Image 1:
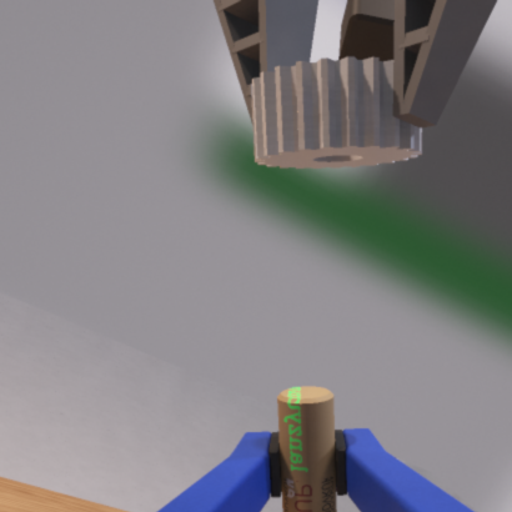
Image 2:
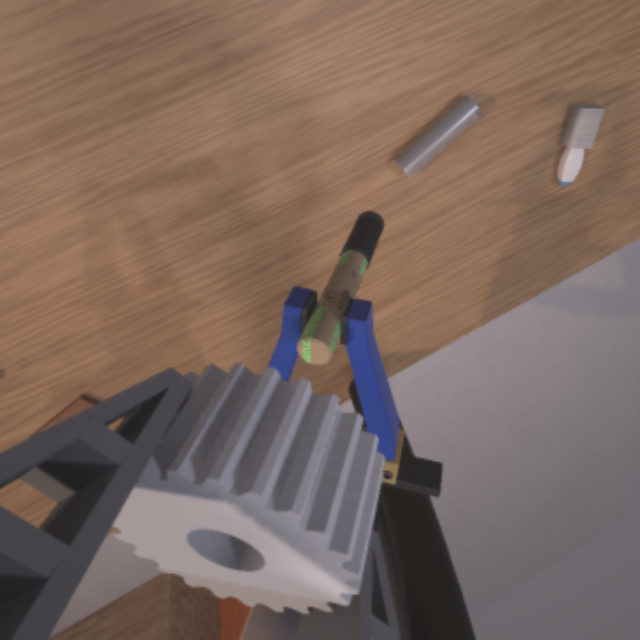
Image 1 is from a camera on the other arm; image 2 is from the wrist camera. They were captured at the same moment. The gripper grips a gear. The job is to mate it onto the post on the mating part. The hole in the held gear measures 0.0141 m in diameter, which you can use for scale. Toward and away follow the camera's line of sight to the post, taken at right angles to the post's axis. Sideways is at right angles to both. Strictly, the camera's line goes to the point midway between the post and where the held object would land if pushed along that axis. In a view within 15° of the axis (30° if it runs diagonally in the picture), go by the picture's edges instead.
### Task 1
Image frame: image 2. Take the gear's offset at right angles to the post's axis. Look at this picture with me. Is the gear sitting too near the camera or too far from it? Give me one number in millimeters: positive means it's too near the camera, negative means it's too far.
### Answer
+41.6 mm

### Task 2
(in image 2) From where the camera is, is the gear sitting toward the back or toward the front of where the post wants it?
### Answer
front
